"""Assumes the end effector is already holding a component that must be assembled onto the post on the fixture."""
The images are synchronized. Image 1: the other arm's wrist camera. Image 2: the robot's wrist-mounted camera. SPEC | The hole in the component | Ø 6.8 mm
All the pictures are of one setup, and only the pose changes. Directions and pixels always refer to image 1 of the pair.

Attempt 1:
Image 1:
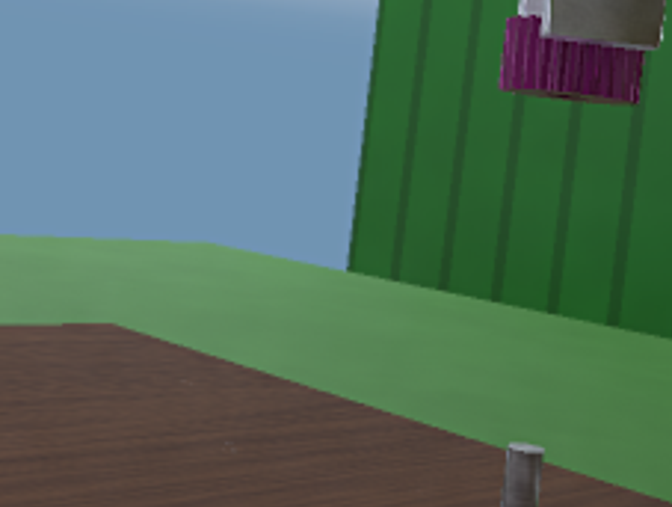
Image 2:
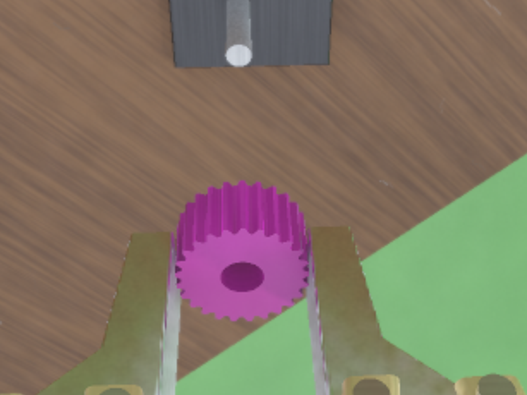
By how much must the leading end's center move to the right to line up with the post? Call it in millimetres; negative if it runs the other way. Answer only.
0.0
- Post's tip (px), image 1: (526, 447)

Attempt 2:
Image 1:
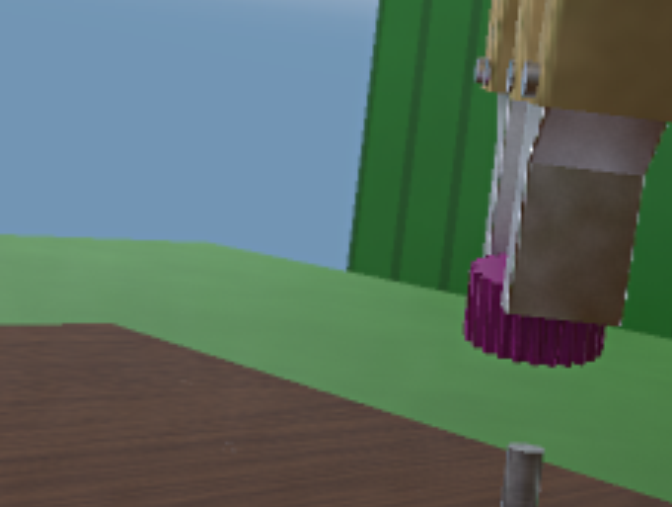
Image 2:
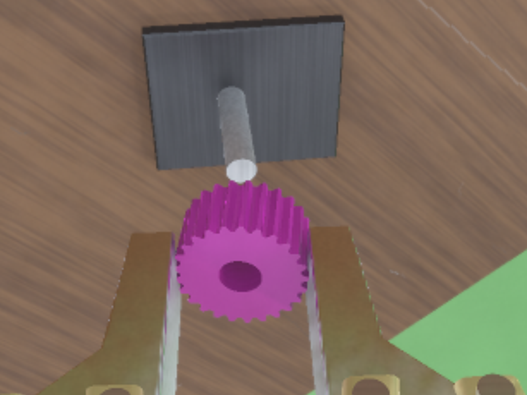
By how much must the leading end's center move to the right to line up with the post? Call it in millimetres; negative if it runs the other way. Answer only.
1.0
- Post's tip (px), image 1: (526, 447)

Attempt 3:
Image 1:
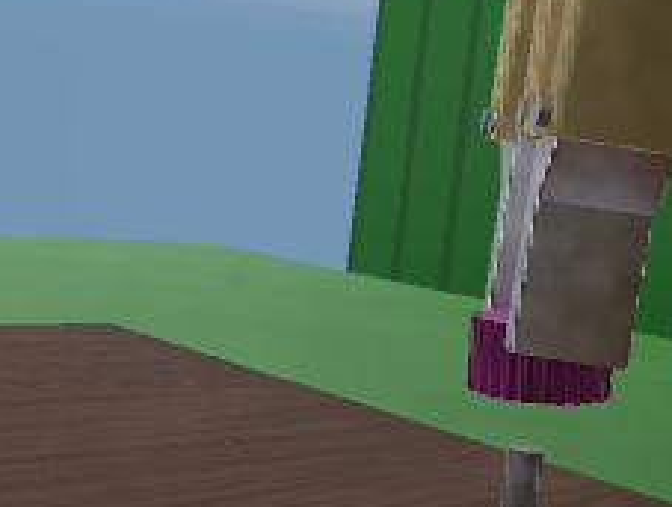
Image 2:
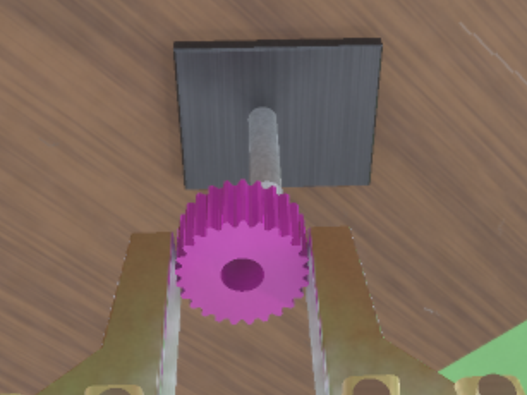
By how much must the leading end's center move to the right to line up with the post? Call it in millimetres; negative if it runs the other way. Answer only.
-0.8
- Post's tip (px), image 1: (526, 447)

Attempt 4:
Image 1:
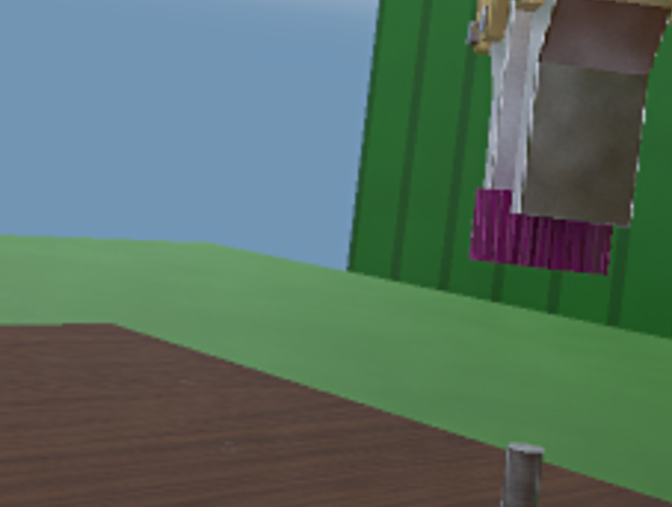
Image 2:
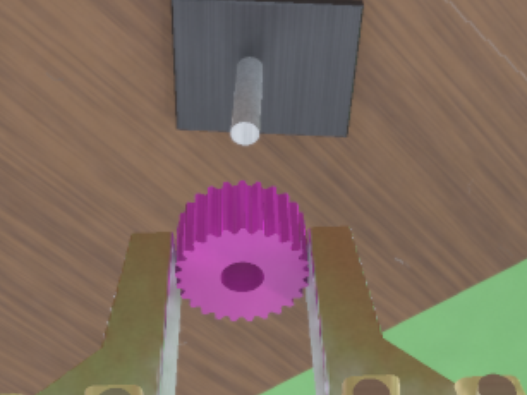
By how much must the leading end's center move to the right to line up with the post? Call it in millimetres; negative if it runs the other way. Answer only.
1.5
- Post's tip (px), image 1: (526, 447)

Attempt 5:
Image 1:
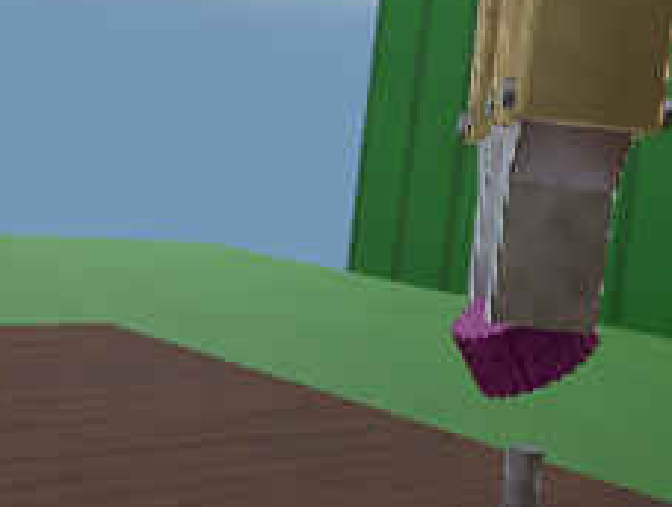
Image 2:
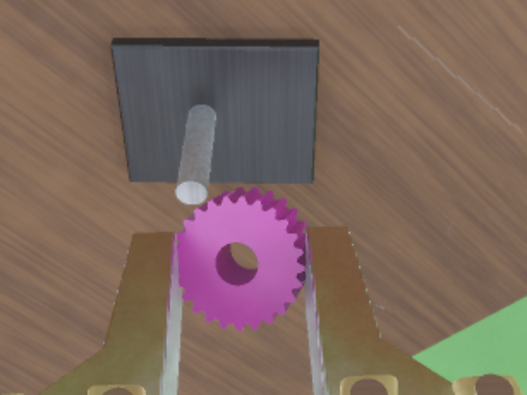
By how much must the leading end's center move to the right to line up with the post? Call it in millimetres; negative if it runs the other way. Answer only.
-0.4
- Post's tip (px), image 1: (526, 447)
